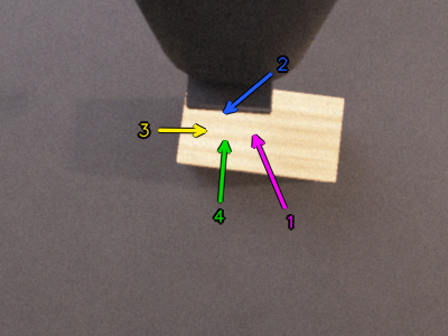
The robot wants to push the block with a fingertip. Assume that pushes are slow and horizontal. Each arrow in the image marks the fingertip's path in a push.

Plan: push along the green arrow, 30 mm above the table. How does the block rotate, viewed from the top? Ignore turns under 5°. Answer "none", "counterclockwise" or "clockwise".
clockwise
